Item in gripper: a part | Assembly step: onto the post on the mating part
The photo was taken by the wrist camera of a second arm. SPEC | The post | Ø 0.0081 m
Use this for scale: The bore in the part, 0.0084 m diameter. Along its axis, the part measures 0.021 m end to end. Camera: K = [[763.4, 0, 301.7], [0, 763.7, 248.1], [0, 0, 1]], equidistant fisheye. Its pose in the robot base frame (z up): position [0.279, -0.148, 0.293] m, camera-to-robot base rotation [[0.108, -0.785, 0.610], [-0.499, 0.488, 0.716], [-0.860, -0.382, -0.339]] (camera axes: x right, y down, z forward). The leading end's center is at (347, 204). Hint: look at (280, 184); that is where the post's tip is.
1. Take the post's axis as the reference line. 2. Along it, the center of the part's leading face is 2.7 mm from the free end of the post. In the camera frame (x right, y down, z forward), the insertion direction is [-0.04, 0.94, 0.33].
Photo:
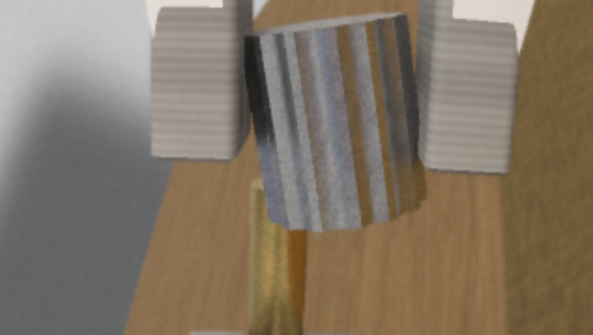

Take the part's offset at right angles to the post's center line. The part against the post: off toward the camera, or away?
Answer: toward the camera
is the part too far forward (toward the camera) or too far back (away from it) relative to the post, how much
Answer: too far forward, 18.4 mm
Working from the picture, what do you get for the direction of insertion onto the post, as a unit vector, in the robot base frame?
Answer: [-0.55, 0.71, -0.44]
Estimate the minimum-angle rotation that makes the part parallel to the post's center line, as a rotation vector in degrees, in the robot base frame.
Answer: [9, 6, -2]
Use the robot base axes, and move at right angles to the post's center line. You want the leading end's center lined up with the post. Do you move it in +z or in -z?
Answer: +z
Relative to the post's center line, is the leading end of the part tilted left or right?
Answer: right
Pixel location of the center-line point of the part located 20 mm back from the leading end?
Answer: (323, 28)
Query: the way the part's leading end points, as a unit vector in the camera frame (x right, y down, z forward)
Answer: [0.14, 0.93, 0.33]
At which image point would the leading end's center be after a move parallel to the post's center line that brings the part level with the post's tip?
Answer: (346, 227)
